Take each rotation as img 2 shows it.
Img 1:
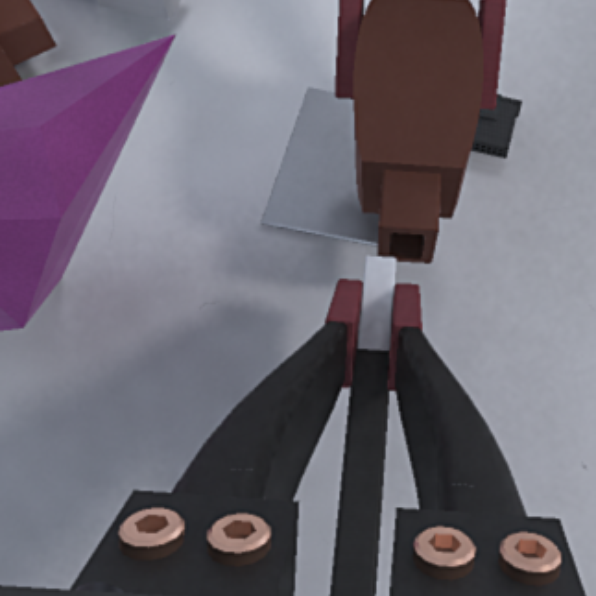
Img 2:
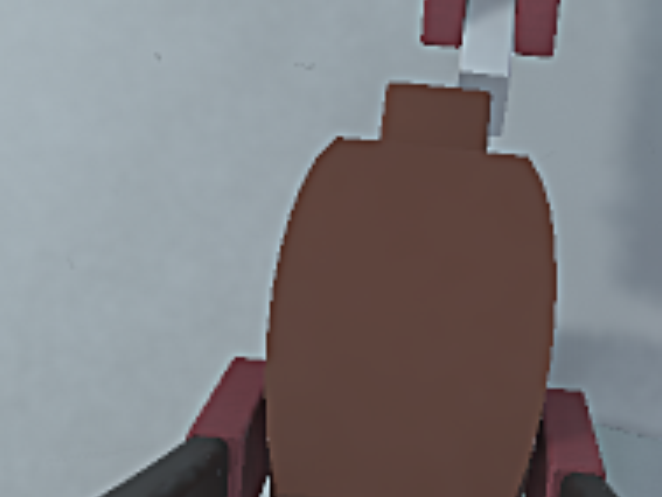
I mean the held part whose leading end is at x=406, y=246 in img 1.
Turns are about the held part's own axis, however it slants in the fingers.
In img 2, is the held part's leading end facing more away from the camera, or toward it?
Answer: away
